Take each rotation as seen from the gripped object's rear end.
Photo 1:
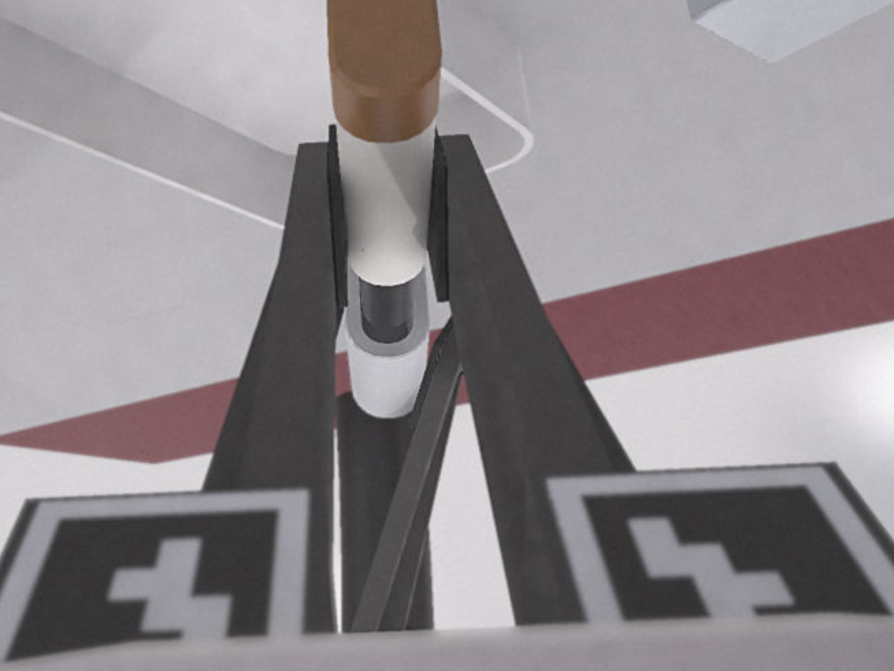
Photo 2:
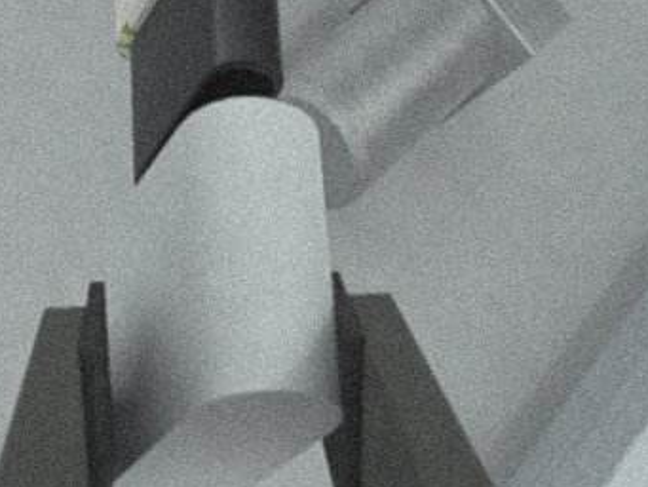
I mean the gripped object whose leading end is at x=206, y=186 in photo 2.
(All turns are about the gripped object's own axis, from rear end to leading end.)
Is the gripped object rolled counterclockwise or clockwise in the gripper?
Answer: clockwise
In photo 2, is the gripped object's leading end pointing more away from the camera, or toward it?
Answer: away
